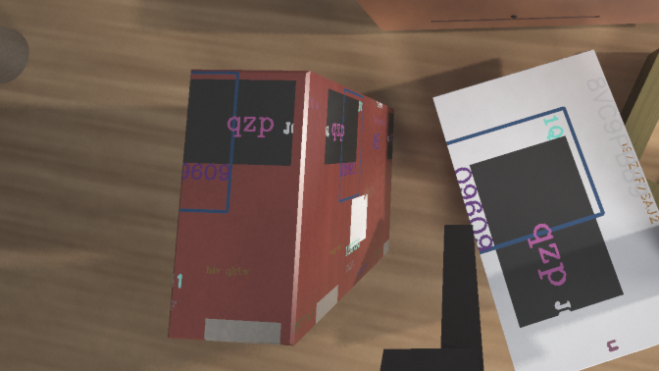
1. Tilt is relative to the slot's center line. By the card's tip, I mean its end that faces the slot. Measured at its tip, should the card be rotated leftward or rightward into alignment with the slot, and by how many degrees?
Rightward, 17°
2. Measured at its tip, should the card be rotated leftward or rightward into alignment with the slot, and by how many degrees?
Rightward, 17°
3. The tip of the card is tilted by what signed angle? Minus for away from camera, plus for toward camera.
-6°
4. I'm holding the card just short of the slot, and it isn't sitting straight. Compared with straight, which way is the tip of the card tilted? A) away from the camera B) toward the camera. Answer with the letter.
A
